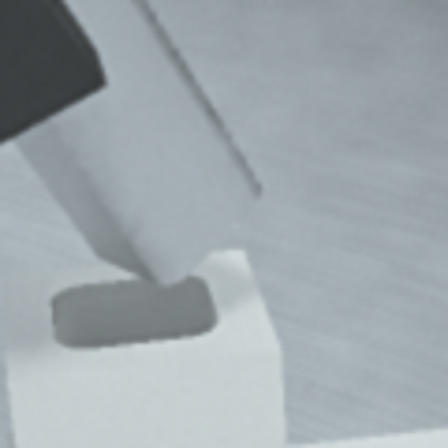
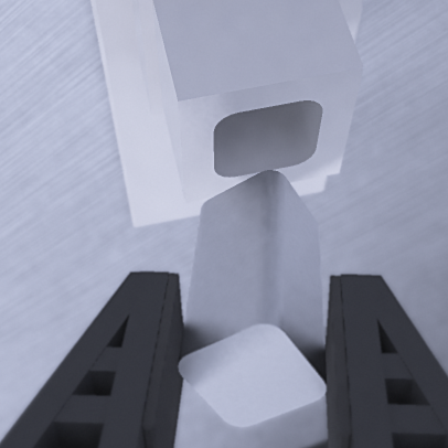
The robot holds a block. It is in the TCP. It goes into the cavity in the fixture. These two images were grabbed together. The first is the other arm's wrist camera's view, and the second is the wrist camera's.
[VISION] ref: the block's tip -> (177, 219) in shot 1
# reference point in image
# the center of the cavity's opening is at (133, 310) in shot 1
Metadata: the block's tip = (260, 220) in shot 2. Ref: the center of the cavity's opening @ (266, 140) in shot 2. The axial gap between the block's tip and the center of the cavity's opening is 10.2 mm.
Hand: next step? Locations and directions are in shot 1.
Swing the block's rear end 23° to the right and 18° further from the camera, pivoting on its leading end. Roll it 32° clockwise, as seen from its rear end. Shift the block 5 mm to the left and 3 mm further from the camera. Then slide it straight in.

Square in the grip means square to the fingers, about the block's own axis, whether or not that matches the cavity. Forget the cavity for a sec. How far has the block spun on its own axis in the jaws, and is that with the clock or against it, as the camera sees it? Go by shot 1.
32 degrees against the clock
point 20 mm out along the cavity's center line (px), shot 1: (114, 116)
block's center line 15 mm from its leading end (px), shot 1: (101, 106)
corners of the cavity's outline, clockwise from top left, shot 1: (49, 288), (203, 270), (223, 334), (56, 353)
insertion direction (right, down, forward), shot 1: [0.08, 0.86, 0.51]
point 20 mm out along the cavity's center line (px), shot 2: (302, 258)
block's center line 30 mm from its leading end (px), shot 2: (252, 366)
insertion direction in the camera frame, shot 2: [-0.20, -0.88, 0.43]
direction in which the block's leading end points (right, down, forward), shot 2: [0.09, -0.64, 0.77]
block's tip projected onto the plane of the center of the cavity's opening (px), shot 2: (244, 163)
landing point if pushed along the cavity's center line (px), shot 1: (185, 317)

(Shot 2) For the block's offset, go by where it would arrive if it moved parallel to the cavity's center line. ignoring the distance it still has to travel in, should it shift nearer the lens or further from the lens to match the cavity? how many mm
nearer the lens, 4 mm

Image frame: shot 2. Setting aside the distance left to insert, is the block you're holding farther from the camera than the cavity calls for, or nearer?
Farther
